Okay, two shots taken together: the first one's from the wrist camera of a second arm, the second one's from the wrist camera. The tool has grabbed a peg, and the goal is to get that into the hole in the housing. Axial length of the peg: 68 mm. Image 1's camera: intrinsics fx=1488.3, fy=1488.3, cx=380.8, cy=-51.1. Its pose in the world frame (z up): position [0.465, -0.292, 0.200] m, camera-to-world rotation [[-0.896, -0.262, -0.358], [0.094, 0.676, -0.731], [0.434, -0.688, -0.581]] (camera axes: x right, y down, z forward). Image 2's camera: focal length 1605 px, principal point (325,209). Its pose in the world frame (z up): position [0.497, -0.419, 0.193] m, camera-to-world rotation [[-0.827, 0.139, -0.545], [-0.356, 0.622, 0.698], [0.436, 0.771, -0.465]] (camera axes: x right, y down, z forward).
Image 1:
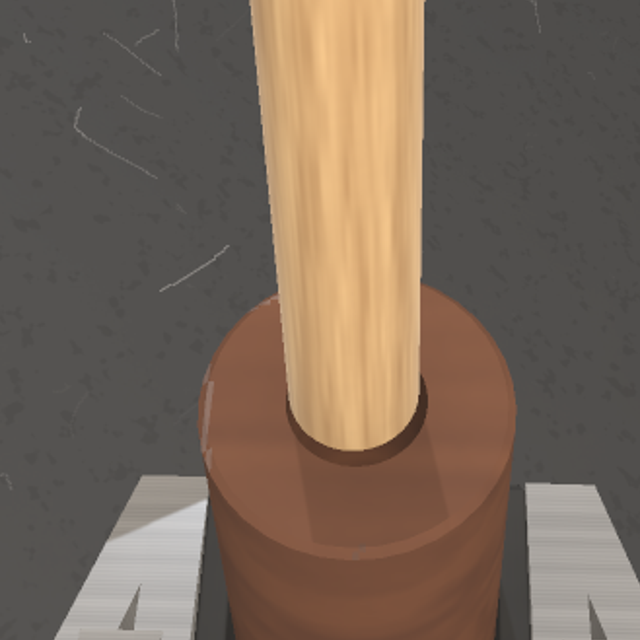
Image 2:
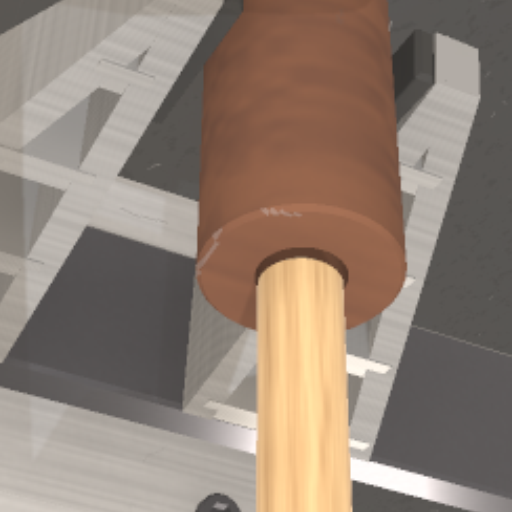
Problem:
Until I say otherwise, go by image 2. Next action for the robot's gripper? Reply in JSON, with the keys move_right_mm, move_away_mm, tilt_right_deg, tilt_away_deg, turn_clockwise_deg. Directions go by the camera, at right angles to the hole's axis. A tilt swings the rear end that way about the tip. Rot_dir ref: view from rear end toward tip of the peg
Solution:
{"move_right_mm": 0.1, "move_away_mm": 0.1, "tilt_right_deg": 0, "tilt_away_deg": 0, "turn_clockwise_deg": 0}
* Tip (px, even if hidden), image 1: (354,398)
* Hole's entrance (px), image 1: (356,400)
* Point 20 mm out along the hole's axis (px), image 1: (346,140)
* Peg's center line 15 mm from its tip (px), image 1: (346,213)
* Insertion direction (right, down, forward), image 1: [0.01, 0.73, 0.68]
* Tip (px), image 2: (300,278)
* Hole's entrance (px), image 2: (301,277)
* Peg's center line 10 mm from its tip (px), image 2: (302,388)
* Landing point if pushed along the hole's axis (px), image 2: (300,276)
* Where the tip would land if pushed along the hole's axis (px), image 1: (354,399)
